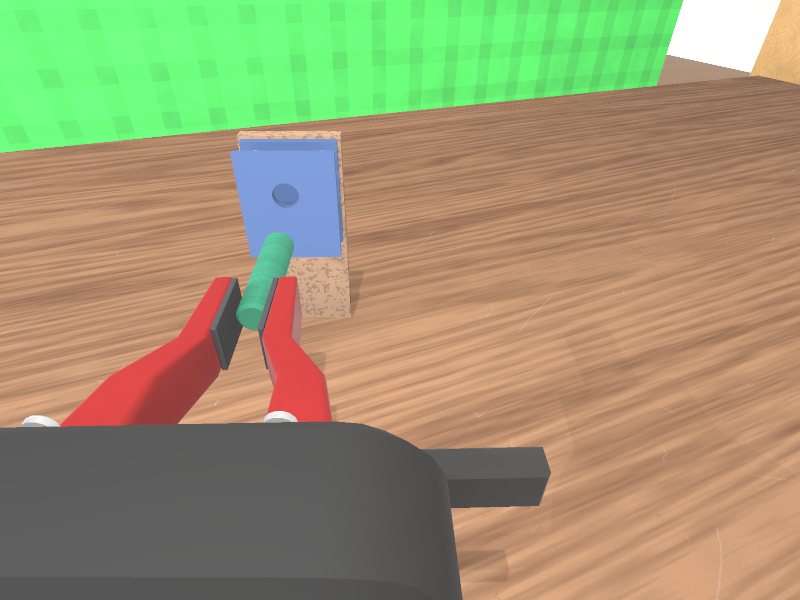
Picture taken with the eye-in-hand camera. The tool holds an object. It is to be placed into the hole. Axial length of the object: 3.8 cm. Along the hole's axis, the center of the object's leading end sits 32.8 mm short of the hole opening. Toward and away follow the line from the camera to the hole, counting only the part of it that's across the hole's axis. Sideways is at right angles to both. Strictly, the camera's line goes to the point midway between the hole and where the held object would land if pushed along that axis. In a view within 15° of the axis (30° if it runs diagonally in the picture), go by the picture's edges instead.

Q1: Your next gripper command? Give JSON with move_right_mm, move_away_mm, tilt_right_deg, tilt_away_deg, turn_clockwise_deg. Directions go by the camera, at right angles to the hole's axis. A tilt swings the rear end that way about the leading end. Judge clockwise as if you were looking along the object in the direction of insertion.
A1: {"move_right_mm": -3.4, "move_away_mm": 0.2, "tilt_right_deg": 0, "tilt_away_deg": 0, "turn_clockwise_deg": 0}
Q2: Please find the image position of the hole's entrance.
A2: [285, 195]
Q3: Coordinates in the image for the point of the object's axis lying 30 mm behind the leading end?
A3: [259, 301]
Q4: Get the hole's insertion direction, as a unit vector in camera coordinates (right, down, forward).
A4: [-0.03, -0.60, 0.80]
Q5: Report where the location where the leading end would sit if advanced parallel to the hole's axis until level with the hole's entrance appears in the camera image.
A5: [294, 198]
